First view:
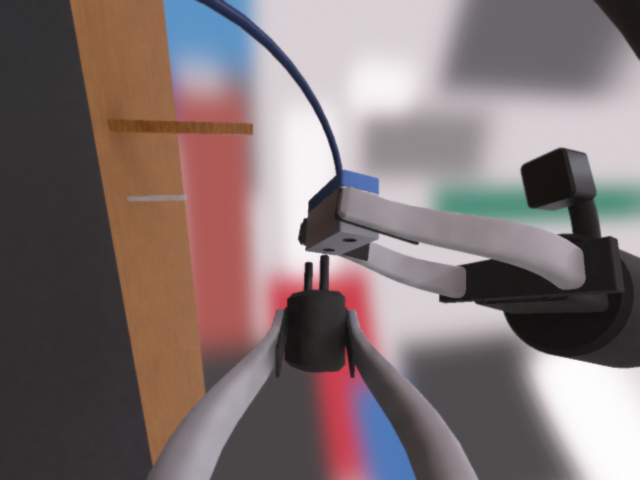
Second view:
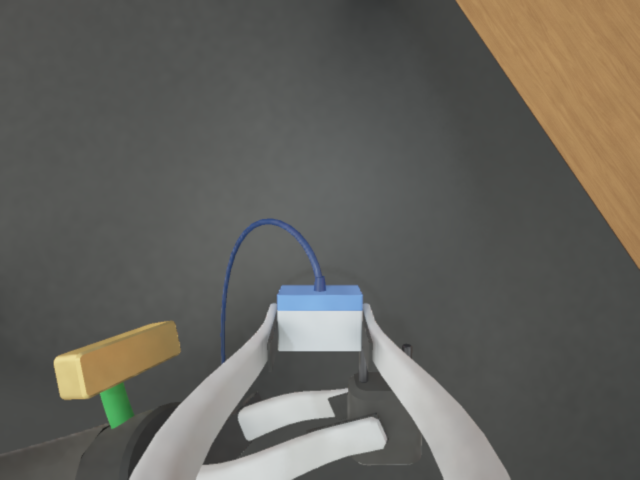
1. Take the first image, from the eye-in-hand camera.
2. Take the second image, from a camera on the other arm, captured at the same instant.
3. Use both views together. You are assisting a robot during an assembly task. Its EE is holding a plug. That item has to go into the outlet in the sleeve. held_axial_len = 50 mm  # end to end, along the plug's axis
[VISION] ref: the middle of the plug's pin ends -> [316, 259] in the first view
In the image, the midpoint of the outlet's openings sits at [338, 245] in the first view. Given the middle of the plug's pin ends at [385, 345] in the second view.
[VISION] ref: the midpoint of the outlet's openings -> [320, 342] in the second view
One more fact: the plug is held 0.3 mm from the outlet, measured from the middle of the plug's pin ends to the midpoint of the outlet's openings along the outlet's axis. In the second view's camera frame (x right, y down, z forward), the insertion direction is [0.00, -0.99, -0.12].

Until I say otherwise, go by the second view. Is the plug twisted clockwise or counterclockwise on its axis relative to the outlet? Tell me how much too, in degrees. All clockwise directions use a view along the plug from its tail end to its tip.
1 degree clockwise

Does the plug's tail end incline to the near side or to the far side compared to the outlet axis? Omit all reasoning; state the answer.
near side

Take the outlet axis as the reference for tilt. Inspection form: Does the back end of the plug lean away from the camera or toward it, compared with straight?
The back end leans 2° toward the camera.

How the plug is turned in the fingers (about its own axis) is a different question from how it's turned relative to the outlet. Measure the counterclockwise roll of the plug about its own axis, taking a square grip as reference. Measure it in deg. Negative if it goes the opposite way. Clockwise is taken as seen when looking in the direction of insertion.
-24
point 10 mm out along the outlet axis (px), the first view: [337, 270]
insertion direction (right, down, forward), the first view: [0.05, -0.96, 0.26]
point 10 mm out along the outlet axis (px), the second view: [320, 363]
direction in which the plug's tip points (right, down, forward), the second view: [0.01, -1.00, -0.09]
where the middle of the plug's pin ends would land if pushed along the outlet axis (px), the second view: [385, 344]
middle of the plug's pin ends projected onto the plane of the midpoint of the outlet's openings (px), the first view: [316, 258]

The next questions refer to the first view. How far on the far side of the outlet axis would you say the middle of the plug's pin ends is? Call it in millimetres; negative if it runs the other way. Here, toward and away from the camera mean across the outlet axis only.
27.4
